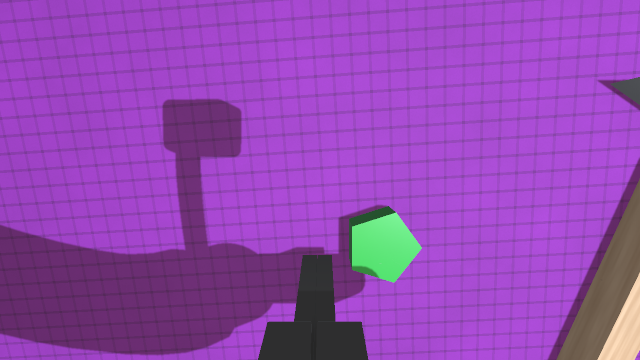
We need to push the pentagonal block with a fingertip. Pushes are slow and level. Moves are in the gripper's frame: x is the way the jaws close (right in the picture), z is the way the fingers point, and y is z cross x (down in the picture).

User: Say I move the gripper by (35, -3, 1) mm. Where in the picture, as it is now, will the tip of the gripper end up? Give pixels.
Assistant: (371, 257)

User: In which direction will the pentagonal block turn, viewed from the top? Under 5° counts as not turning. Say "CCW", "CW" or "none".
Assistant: CCW
